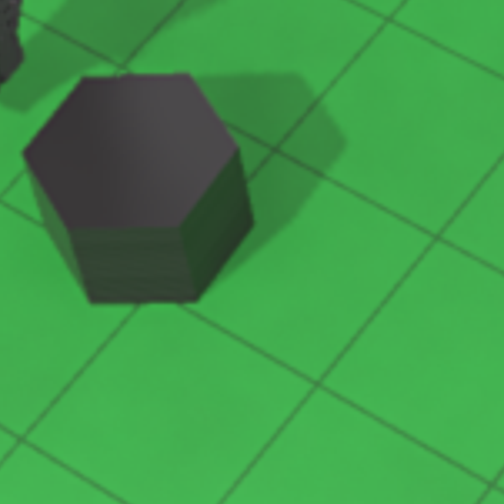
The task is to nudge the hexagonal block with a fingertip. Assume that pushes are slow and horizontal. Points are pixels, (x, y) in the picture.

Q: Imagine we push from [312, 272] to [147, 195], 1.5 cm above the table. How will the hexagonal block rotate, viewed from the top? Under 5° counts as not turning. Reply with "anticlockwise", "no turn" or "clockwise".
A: no turn
